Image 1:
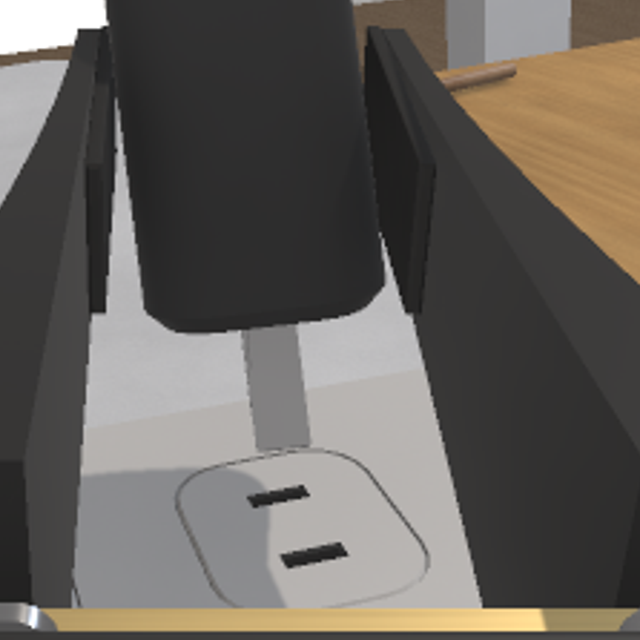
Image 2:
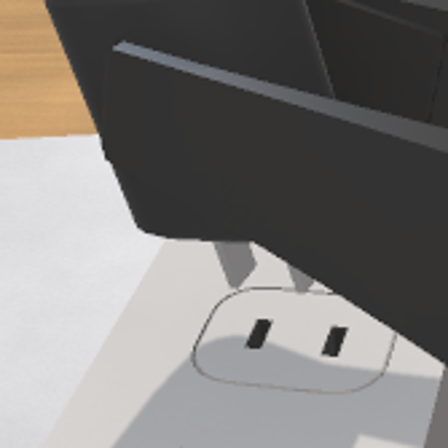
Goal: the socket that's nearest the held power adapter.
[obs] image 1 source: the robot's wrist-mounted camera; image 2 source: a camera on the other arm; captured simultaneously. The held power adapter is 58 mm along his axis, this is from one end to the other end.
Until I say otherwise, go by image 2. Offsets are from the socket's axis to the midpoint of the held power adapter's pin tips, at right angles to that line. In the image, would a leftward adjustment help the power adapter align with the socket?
No

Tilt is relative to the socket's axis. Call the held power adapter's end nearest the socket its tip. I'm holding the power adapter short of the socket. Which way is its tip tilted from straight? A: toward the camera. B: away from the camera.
A

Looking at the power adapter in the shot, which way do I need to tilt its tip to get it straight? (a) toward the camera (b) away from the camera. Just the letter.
b

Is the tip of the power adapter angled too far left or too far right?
Too far right

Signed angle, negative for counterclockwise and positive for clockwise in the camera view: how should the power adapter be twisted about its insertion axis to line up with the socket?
-14.1°

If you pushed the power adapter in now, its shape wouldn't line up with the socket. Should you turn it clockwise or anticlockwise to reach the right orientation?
Turn it anticlockwise.

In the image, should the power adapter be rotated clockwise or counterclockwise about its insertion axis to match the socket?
counterclockwise
